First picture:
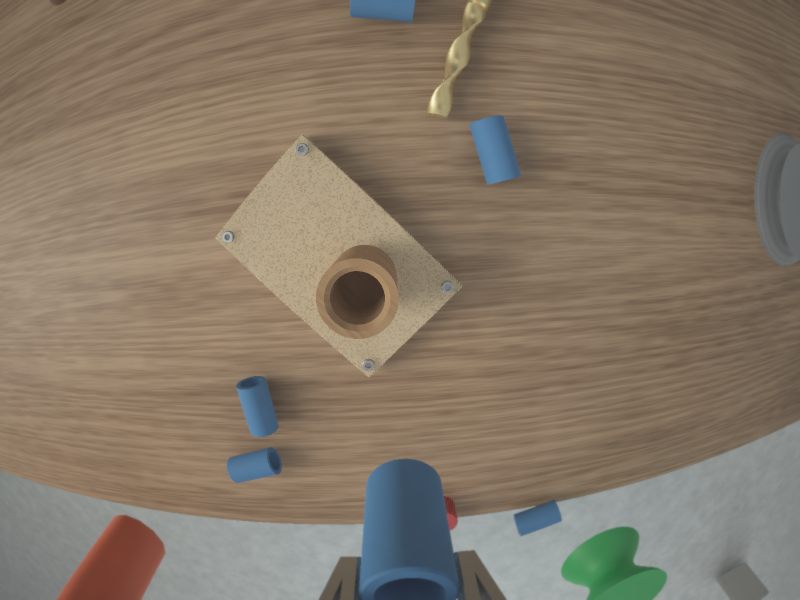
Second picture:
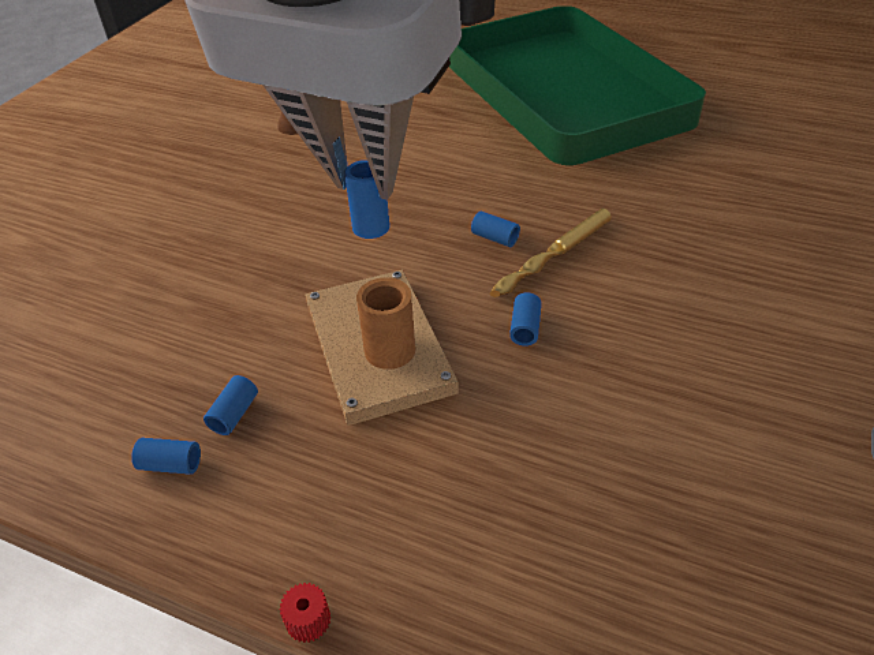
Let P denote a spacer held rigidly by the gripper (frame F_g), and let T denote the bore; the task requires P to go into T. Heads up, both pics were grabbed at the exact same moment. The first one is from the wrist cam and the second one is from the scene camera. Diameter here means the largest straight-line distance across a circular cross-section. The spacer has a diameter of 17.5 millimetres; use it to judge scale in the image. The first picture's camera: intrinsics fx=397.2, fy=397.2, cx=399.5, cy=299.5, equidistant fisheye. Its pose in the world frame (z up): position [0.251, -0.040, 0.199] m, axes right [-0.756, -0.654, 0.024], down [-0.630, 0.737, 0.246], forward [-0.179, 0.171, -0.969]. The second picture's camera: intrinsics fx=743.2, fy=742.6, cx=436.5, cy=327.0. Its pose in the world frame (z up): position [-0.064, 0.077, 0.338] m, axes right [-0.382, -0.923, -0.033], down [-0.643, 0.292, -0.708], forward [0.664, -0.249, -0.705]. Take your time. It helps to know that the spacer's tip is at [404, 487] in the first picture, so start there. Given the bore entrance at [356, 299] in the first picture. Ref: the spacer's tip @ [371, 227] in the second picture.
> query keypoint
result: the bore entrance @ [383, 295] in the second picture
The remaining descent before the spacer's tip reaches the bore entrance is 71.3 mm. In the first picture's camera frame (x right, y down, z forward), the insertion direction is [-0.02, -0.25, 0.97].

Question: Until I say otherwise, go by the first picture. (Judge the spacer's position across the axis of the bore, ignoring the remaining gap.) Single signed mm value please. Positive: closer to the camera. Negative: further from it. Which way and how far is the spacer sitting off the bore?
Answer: -25

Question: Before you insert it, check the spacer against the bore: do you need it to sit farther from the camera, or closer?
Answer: Closer

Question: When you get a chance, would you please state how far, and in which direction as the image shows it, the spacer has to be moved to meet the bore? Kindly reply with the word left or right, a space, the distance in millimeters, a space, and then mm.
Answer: left 18 mm

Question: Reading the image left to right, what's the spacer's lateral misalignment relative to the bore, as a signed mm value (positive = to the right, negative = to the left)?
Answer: +18 mm
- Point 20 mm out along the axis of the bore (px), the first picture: [351, 314]
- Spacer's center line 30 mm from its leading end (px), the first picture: [409, 593]
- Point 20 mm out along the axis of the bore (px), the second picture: [380, 268]
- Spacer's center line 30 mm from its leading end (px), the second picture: [364, 172]
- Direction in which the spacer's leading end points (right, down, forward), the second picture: [0.03, 0.71, 0.71]
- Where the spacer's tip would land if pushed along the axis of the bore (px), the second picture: [383, 334]
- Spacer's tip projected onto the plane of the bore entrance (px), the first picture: [398, 365]
